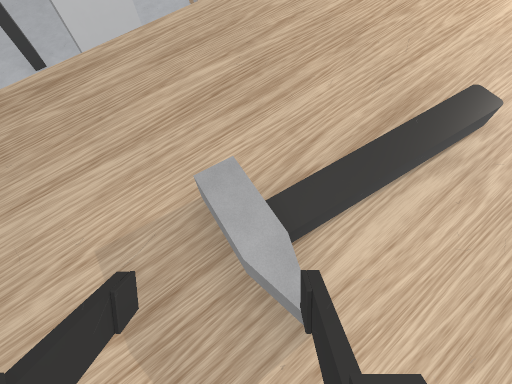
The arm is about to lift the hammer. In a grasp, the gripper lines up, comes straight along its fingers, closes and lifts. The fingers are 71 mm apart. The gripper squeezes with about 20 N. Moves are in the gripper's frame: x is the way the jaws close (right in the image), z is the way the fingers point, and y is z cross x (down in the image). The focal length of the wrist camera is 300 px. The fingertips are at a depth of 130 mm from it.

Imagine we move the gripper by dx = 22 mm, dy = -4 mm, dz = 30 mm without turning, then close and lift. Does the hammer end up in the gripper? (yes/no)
yes

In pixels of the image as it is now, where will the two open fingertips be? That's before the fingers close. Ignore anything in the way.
[202, 254] and [336, 253]

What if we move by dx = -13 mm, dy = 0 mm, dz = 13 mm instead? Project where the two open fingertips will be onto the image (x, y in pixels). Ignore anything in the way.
[121, 276] and [268, 275]

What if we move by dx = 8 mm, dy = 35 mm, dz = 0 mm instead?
[162, 361] and [318, 361]
